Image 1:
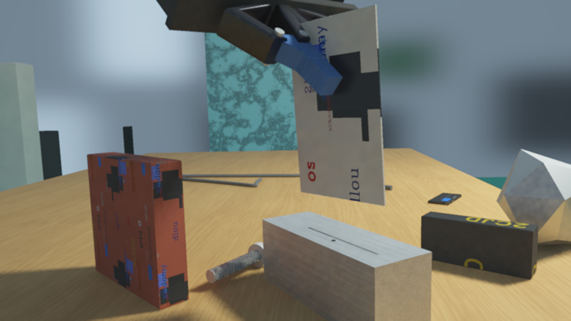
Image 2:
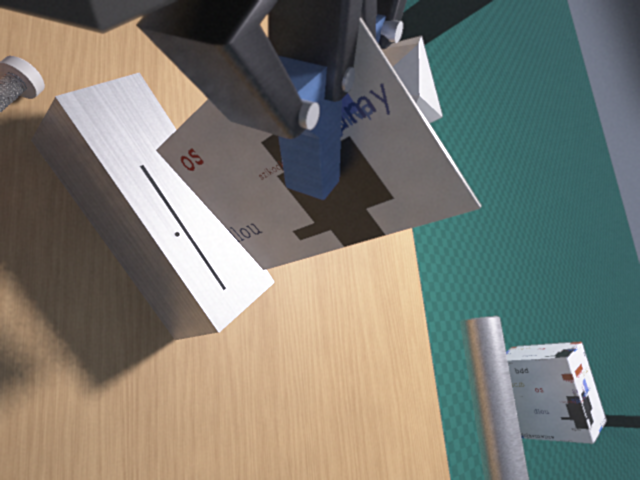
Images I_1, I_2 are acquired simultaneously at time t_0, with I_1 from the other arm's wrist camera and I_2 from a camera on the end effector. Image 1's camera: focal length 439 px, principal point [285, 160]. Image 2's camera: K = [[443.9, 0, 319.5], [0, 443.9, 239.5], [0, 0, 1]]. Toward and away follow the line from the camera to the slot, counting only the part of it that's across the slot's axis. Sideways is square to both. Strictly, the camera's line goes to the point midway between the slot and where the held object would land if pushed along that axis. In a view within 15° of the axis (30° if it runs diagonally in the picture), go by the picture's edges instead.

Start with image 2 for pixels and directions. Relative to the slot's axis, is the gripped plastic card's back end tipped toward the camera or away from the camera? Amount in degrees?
3.6° toward

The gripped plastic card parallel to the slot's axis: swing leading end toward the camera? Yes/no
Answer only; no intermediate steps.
Yes

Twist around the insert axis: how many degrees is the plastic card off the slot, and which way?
10.2°, counterclockwise

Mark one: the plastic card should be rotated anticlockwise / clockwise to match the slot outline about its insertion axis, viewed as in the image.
clockwise

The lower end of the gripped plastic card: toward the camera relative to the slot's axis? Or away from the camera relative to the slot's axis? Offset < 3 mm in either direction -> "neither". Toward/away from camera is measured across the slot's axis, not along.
neither
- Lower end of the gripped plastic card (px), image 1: [339, 198]
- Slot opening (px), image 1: [339, 239]
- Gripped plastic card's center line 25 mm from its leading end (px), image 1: [336, 147]
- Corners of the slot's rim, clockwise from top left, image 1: [307, 227], [310, 227], [379, 253], [375, 254]
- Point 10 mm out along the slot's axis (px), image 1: [339, 219]
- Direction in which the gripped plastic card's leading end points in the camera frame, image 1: [0.08, 0.99, 0.15]
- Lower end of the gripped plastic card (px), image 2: [212, 213]
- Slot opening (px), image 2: [184, 229]
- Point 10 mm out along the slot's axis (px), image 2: [197, 222]
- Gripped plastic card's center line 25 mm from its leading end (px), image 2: [251, 192]
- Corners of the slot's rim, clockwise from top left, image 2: [140, 167], [144, 165], [226, 287], [222, 289]
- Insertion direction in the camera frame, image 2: [-0.67, 0.24, 0.70]
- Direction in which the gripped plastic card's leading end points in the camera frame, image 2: [-0.64, 0.21, 0.74]
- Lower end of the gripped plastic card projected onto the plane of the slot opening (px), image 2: [184, 228]
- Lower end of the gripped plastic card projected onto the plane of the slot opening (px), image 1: [339, 239]
